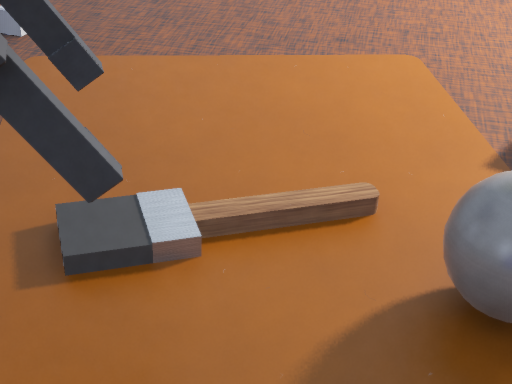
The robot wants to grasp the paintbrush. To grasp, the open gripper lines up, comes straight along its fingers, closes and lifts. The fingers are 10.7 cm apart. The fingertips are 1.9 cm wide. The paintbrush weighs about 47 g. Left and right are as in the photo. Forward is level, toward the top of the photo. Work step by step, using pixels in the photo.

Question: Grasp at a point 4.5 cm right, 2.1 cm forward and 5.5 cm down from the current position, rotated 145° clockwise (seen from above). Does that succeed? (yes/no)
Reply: Open fingertips: [128, 166] and [264, 238]
Their height above the table: 1.6 cm
Way in: clear.
The fingers overlap it by 0.2 cm from their tips.
They meet a corner or a slope.
That's too steep for friction to hold.
Answer: no
